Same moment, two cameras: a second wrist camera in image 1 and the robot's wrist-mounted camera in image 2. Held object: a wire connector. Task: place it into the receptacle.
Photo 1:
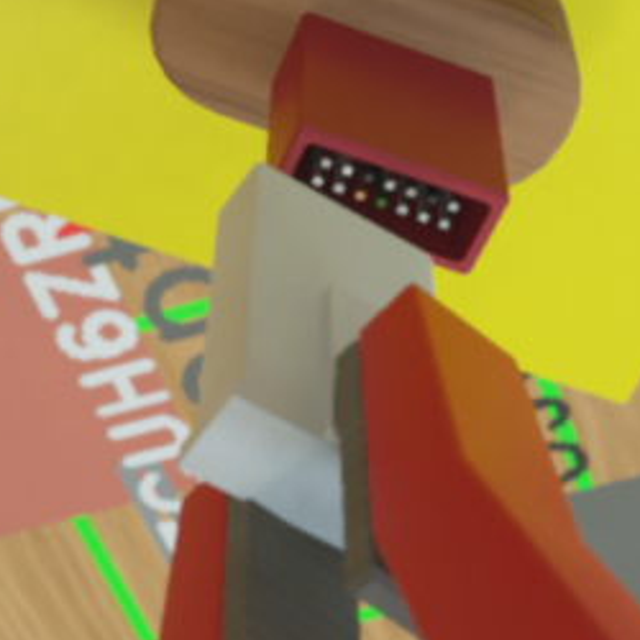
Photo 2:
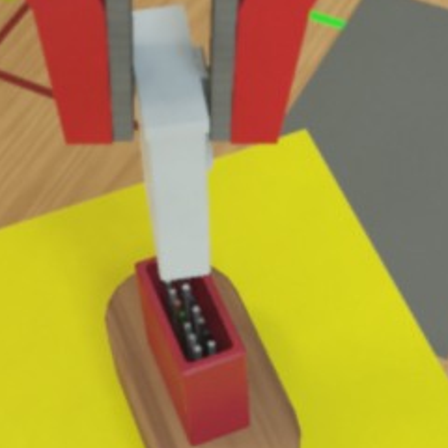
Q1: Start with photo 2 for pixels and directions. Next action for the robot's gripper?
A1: Turn the wire connector 12° anticlockwise, as seen from its tail end. Move the wire connector 6.2 mm nearer to the camera. Then push it straight in.

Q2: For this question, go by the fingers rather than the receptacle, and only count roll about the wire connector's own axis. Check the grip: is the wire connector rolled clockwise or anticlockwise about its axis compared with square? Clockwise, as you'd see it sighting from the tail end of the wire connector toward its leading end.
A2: anticlockwise

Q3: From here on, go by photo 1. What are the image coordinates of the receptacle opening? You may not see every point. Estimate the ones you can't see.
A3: [386, 203]

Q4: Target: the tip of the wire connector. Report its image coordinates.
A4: [325, 236]

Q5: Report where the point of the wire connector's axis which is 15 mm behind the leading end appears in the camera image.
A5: [325, 351]

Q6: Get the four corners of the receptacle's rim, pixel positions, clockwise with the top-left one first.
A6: [307, 140], [494, 205], [461, 264], [278, 202]

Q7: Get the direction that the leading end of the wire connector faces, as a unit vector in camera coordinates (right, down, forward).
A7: [0.02, -0.46, 0.89]

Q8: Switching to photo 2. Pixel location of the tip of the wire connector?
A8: [176, 226]

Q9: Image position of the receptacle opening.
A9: [188, 305]

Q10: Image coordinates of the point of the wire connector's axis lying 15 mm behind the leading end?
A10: [171, 151]

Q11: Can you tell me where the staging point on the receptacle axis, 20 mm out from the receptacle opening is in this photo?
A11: [177, 215]

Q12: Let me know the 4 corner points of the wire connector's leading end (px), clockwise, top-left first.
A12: [144, 181], [191, 174], [211, 275], [161, 282]

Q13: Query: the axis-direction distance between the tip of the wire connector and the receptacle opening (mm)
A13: 9.7 mm

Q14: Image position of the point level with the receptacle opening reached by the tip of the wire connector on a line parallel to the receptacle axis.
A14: [182, 269]

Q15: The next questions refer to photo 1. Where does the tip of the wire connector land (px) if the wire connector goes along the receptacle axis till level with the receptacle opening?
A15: [326, 170]
